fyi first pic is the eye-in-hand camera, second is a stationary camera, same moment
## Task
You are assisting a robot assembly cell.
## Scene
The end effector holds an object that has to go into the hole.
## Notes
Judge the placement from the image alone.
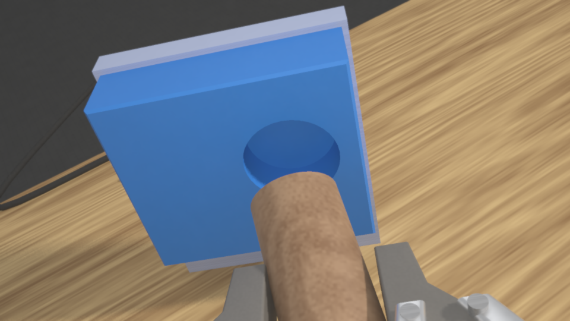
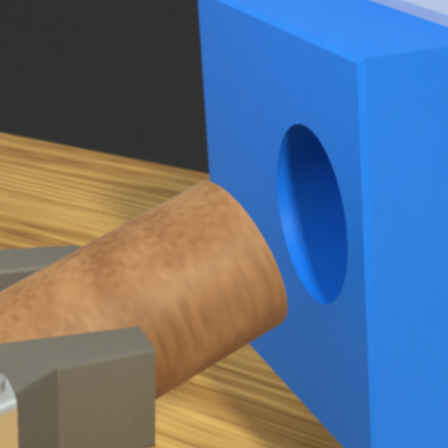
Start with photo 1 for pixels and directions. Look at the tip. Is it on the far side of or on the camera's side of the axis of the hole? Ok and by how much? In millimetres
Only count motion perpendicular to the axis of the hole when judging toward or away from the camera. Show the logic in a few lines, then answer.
Photo 1: tip at x=294, y=199, hole at x=291, y=160
Photo 2: tip at x=239, y=253, hole at x=310, y=213
Let g be the gap along the axis, d the offset away from photo 1's camera, and s the offset to the right in photo 1
s ≈ 0.3 mm
In photo 1 it looks 11.8 mm out along the axis: 0.62 g + 0.78 d = 11.8
In photo 2 it looks 12.8 mm out along the axis: 0.94 g + 0.17 d - 0.3 s = 12.8
Solving: g = 12.8 mm, d = 4.9 mm
Answer: 4.9 mm to the far side

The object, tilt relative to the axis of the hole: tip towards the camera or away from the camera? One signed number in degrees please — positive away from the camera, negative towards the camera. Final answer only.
-14

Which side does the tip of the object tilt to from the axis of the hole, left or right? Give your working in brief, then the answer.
Tip at x=294, y=199
30 mm back along its center line: x=321, y=288
If it were straight, that would be at x=297, y=277
The difference has a component of 23.9 px right
At about 3.75 px/mm, that's 23.9 / 3.75 = 6.4 mm
Its rear end leans asin(6.4 / 30) = 12° that way, so its tip points left
Answer: left
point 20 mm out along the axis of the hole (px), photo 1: x=293, y=203
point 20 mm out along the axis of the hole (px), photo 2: x=197, y=233
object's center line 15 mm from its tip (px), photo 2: x=164, y=296
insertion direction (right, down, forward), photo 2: [0.95, -0.14, 0.29]
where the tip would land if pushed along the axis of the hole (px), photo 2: x=310, y=240
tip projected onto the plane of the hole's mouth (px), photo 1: x=292, y=172
